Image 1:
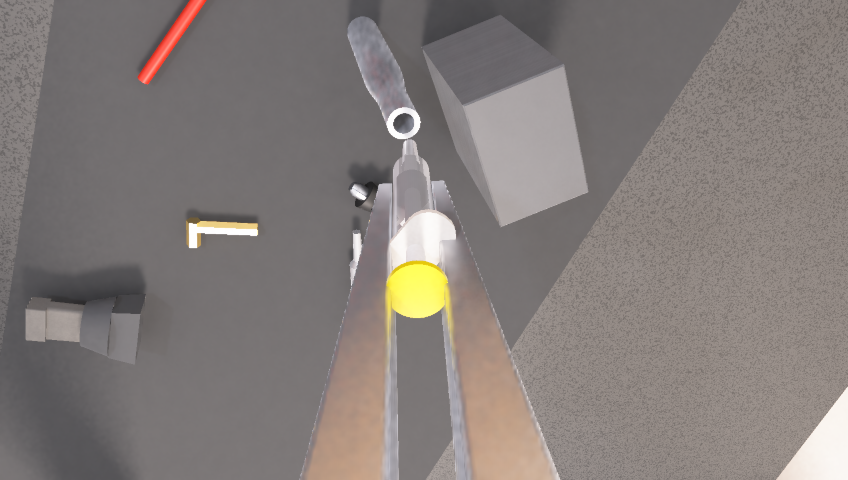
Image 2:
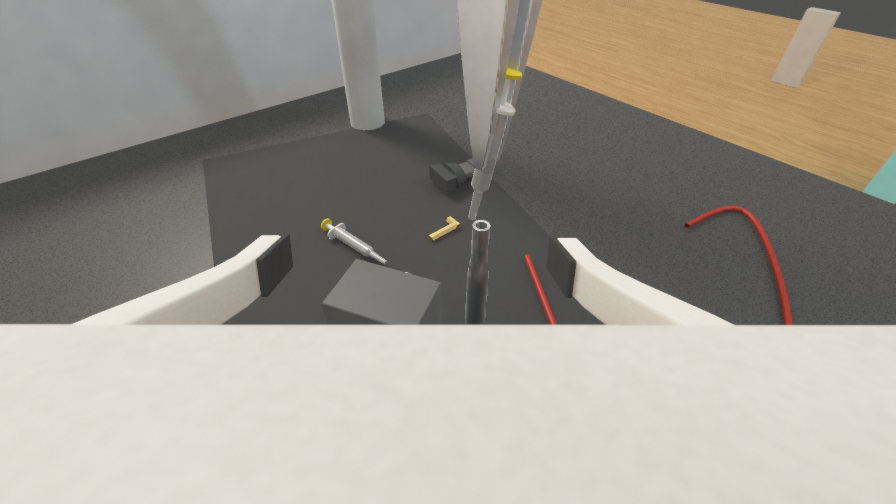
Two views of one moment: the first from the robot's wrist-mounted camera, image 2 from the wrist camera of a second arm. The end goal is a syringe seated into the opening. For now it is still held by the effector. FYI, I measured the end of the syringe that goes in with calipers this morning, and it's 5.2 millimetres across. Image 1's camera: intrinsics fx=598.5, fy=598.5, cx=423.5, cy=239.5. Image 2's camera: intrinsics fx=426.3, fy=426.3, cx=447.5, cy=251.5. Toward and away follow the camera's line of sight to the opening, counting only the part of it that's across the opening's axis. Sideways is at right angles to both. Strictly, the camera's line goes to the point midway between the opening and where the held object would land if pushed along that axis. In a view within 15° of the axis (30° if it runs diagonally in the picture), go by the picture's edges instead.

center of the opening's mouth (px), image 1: (403, 123)
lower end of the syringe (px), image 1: (409, 145)
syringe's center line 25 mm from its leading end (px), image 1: (411, 176)
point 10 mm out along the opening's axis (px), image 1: (409, 136)
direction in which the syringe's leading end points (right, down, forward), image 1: [-0.04, -0.47, 0.88]
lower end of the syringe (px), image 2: (471, 217)
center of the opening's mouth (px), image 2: (481, 225)
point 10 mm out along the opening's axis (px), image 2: (482, 211)
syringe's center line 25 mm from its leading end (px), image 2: (481, 179)
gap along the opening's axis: 0.31 cm
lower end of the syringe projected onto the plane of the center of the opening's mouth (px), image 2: (471, 222)
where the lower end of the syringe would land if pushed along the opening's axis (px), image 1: (407, 141)
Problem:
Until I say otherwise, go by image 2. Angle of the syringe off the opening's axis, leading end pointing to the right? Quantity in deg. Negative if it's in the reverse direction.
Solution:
-9.7
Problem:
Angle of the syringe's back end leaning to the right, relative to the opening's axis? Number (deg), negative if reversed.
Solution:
9.7
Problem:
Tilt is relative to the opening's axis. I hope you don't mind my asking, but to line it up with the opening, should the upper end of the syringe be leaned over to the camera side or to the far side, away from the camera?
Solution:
Camera side
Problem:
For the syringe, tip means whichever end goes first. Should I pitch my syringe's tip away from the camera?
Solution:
Yes.
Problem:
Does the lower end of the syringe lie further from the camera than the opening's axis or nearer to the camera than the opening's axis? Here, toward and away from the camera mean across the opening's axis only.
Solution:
further
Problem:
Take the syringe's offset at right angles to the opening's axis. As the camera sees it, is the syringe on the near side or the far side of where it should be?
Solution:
the far side
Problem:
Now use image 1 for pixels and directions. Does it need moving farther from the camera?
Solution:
No.
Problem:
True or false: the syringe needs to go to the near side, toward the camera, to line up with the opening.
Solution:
True
